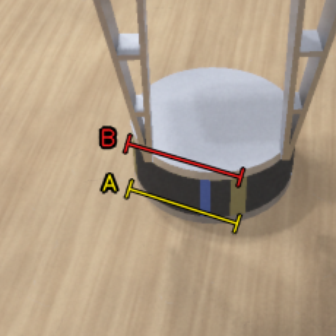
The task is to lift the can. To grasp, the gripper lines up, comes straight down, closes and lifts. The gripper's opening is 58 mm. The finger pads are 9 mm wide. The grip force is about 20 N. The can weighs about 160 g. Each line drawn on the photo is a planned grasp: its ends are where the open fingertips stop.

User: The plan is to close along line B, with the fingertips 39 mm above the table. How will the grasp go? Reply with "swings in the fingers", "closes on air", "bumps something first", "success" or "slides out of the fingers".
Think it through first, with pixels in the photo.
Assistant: Open fingertips: (127, 143) and (240, 177)
Way in: clear.
Between the pads: nothing. They close 4 mm short of it.
Answer: closes on air
